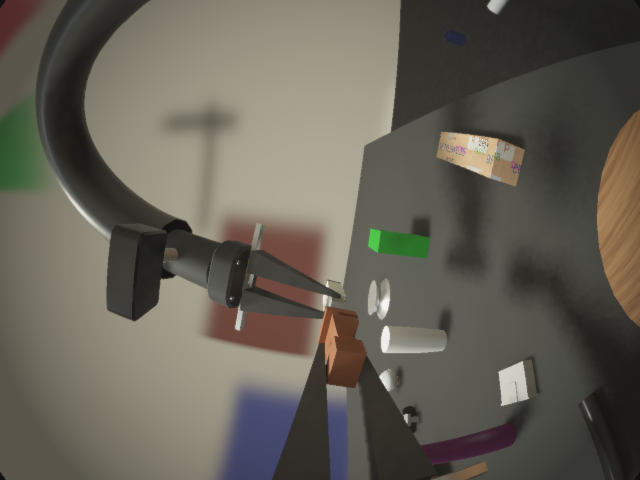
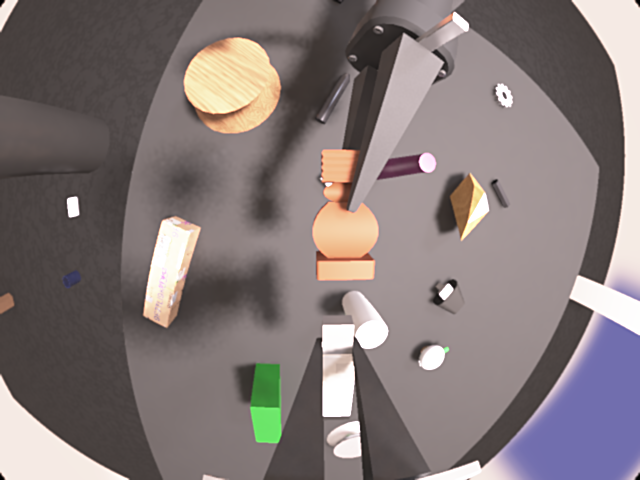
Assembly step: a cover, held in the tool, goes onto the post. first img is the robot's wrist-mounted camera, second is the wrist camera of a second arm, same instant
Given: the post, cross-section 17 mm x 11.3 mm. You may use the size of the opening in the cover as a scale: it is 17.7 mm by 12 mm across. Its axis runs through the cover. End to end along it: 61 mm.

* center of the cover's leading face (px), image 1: (336, 326)
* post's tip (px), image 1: (335, 311)
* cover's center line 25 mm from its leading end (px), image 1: (339, 340)
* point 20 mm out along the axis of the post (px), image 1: (337, 319)
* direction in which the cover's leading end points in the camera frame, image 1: [-0.01, -0.03, 1.00]
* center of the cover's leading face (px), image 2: (343, 272)
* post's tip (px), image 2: (337, 320)
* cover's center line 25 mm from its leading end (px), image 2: (343, 225)
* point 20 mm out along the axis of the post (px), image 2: (338, 287)
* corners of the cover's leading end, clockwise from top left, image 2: (315, 266), (365, 266), (374, 279), (316, 280)
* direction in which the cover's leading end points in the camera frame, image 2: [0.00, 0.98, 0.18]
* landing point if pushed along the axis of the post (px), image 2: (341, 320)
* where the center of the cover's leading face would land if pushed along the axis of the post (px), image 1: (334, 313)

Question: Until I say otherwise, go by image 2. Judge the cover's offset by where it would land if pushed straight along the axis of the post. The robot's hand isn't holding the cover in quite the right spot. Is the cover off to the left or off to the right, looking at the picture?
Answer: It's off to the right.

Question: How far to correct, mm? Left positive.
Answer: 2.0 mm

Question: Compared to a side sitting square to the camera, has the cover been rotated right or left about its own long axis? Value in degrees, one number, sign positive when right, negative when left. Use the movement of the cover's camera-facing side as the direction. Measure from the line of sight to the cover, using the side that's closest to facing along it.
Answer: 7.1

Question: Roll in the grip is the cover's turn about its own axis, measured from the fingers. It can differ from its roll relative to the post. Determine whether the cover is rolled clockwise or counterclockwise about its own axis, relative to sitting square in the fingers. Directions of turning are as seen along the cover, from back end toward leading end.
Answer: clockwise

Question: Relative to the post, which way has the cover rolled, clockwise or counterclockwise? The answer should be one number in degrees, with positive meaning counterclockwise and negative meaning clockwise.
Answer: 1.5

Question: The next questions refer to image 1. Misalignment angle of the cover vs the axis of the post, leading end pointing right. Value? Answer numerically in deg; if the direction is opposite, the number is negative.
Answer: -0.9

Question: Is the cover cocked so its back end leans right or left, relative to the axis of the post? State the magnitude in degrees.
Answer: 0.9 degrees right
